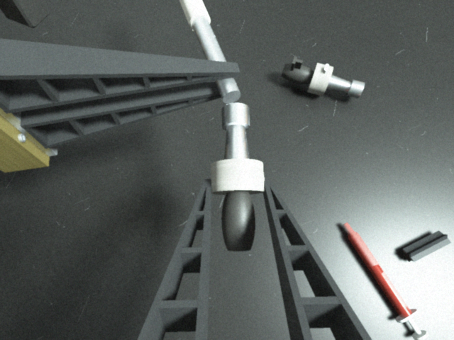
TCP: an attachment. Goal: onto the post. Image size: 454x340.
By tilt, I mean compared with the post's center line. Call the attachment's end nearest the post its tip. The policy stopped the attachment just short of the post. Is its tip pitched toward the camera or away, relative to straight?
Its tip is pitched toward the camera.
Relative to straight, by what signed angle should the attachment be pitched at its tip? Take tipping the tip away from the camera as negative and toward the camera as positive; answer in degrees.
-8°
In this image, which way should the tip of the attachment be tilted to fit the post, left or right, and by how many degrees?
Left, 20 degrees
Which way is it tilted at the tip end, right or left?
right
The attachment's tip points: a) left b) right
b
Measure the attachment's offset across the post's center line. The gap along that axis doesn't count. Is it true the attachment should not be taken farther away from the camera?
Yes
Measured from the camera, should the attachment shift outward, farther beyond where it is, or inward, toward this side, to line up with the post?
Inward
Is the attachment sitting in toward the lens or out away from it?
out
